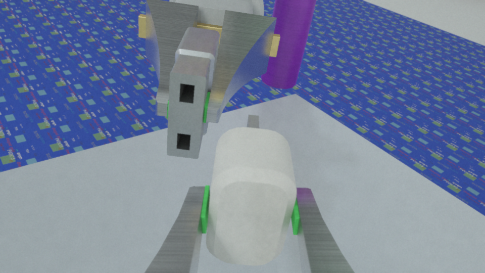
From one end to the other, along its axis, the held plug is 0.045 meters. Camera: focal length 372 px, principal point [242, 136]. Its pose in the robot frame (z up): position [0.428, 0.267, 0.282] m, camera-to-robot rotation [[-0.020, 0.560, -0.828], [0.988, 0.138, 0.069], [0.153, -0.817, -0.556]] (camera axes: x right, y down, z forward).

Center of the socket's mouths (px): [185, 118]
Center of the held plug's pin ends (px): [249, 144]
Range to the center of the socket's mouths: 14.8 cm
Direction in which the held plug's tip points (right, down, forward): [0.02, -0.54, 0.84]

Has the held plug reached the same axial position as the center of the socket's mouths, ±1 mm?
Yes
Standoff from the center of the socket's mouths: 0.02 cm
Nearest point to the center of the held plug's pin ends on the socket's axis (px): [185, 118]
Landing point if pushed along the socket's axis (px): [249, 144]

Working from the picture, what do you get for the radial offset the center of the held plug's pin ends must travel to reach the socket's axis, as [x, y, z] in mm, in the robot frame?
[-0.2, -26.7, 7.8]

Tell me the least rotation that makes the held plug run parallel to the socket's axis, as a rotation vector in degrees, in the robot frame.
[0, 0, 0]

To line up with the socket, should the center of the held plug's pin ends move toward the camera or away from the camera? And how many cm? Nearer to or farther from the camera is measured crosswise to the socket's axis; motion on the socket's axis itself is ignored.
Toward, 0.79 cm

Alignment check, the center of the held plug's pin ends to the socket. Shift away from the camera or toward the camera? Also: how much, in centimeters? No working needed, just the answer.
Toward, 0.79 cm

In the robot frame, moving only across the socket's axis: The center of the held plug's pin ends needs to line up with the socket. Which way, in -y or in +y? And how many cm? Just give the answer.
-y, 2.67 cm

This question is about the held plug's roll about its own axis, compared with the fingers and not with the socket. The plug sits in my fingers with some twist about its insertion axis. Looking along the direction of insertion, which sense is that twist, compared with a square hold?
Clockwise

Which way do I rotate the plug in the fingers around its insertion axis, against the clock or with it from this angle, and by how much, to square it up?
Against the clock, 6°

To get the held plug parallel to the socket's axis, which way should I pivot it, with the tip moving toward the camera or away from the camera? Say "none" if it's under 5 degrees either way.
none

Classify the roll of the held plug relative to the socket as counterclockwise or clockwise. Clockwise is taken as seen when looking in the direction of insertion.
Counterclockwise

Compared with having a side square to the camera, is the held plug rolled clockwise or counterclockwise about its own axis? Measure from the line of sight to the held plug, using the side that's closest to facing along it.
Clockwise
